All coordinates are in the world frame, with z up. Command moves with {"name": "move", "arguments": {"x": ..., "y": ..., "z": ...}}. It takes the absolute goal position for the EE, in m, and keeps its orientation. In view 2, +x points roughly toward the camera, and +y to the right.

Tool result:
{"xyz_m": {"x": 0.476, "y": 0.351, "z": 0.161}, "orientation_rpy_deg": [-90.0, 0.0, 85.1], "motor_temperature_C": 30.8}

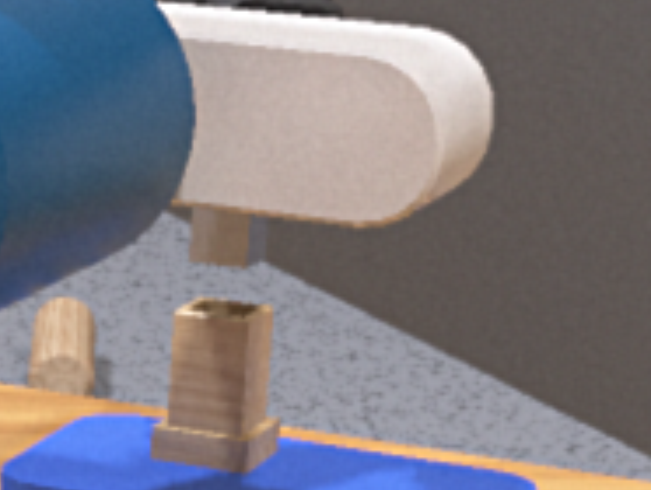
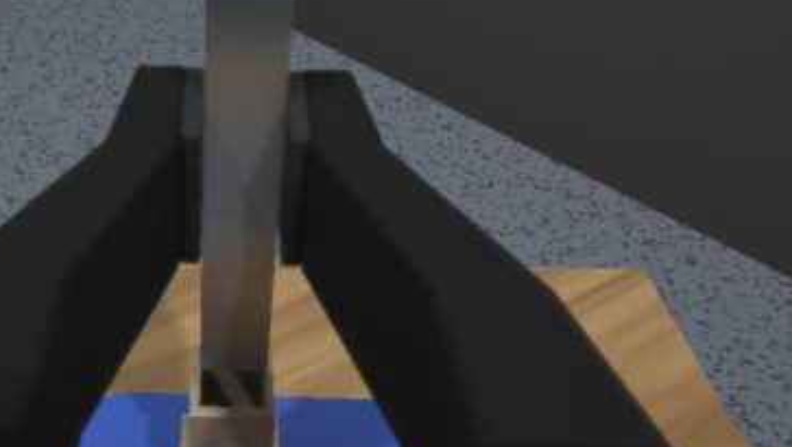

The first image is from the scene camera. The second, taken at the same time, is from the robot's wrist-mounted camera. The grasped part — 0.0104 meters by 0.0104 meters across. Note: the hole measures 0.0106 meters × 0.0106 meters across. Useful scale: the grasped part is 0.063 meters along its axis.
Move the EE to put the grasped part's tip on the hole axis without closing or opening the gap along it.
{"name": "move", "arguments": {"x": 0.476, "y": 0.351, "z": 0.161}}
